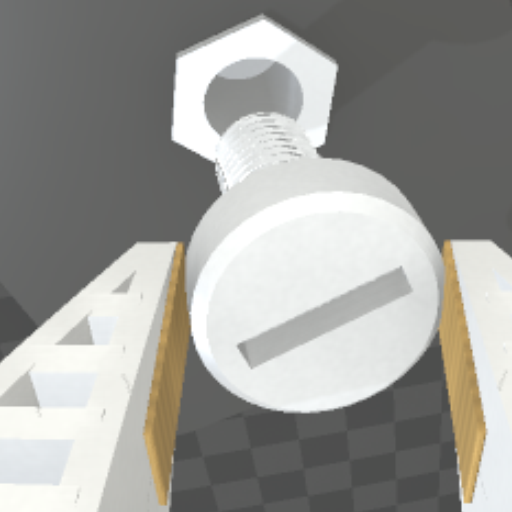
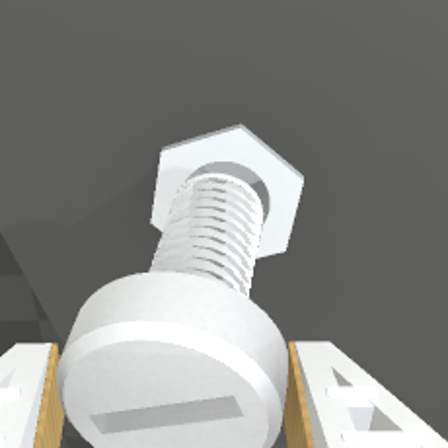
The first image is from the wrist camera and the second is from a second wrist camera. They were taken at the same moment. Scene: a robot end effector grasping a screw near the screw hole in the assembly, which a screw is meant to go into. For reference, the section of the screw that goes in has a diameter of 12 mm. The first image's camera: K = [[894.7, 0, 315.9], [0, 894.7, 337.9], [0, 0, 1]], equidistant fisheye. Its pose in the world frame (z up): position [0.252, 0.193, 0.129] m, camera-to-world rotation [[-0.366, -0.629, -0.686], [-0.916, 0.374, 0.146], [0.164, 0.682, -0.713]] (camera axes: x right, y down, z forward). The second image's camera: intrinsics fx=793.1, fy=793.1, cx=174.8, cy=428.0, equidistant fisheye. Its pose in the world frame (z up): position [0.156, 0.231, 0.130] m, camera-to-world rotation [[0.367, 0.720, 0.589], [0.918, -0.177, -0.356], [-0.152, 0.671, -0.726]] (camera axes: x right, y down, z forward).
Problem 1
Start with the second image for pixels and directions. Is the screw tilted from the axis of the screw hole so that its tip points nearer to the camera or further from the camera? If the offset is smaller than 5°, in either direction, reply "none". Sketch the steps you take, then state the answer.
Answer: If it were straight, the screw would be seen about 27° from end-on
It's seen about 36° from end-on
Its back end leans 36 - 27 = 9° further from the camera, so its tip points nearer to the camera
So: nearer
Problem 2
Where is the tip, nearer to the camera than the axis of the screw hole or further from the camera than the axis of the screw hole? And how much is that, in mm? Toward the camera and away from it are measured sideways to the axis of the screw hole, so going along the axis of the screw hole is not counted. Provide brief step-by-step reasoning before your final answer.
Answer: The second image: tip at (219,209), screw hole at (225,202)
The first image: tip at (262,156), screw hole at (253,102)
Let g be the gap along the axis, d the offset away from the second image's camera, and s the offset to the right in the second image
s ≈ -0.6 mm
In the second image it looks 1.1 mm out along the axis: 0.45 g + 0.89 d + 0.01 s = 1.1
In the first image it looks 6.5 mm out along the axis: 0.48 g - 0.83 d - 0.28 s = 6.5
Solving: g = 8.2 mm, d = -2.9 mm
So: 2.9 mm nearer
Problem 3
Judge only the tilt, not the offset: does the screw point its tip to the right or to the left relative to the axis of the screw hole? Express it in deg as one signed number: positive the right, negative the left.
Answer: 1
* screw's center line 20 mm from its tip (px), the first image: (293,234)
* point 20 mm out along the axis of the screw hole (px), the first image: (274,191)
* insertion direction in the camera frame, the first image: [-0.16, -0.68, 0.71]
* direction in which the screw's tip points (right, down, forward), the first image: [-0.20, -0.57, 0.80]
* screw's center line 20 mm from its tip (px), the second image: (191,312)
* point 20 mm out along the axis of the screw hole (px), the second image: (208,276)
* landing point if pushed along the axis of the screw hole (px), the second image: (225,183)
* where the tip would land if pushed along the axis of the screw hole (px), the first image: (255,122)
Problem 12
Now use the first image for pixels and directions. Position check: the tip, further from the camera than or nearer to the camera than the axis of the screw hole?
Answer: further
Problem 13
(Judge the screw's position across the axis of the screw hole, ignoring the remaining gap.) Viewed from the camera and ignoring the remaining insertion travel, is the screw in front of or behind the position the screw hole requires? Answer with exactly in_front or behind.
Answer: behind
